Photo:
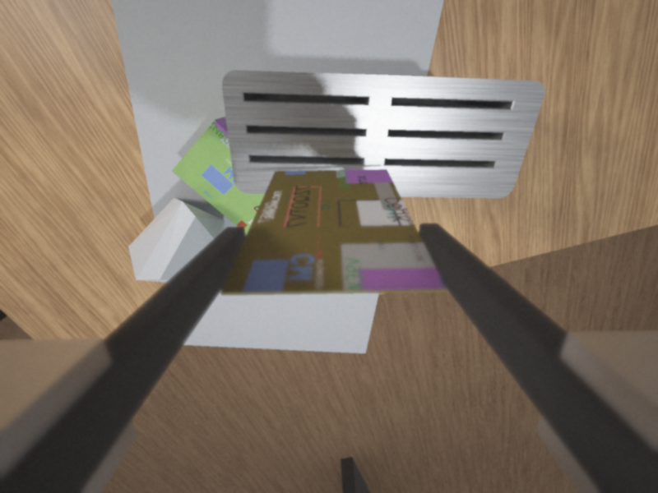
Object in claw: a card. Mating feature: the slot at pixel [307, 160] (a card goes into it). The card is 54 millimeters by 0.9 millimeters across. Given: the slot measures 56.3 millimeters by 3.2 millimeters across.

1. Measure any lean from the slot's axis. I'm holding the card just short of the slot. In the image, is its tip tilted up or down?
Up

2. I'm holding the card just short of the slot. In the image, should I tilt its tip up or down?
Down

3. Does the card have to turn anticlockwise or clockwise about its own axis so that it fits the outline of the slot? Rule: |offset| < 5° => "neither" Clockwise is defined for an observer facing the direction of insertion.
neither

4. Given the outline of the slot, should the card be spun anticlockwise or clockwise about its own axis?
clockwise

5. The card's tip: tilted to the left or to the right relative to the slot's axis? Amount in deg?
1.6° right

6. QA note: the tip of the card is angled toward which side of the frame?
Right

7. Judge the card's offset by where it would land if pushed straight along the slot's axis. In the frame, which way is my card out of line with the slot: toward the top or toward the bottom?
bottom

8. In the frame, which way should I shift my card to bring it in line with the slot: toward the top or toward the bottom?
top

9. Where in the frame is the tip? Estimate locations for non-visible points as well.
[330, 170]

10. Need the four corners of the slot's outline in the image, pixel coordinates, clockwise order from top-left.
[249, 155], [364, 158], [363, 164], [249, 162]

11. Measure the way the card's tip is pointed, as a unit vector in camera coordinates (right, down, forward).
[0.00, -0.55, 0.83]

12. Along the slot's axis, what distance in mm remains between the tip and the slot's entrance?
Hard to tell when looking along the axis: probably 0 to 10 mm. A look from the side would settle it.

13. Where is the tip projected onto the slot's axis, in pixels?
[306, 162]

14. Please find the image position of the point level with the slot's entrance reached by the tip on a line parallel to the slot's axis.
[330, 167]
